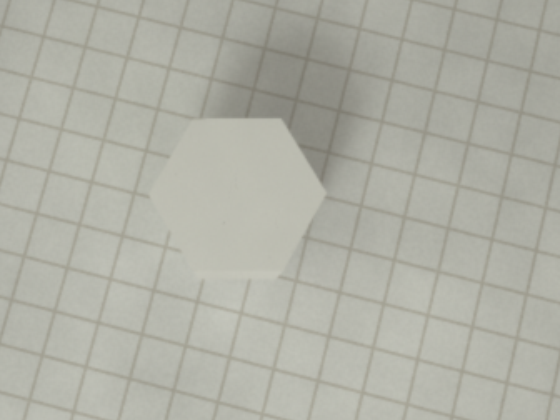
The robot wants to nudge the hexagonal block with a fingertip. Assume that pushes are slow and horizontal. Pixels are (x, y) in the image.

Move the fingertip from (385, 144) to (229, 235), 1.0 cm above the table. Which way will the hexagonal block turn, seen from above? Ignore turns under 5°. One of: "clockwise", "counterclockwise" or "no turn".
clockwise
